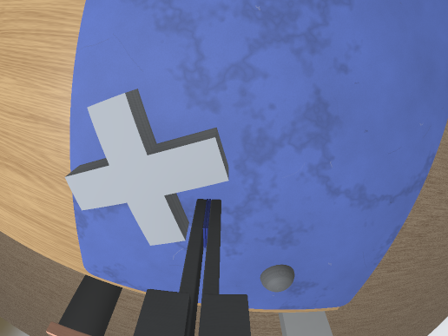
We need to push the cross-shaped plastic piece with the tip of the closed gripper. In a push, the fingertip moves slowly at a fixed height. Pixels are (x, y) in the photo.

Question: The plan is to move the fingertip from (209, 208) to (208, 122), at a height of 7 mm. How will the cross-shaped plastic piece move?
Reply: It slides, and turns counterclockwise by about 35° (seen from above).
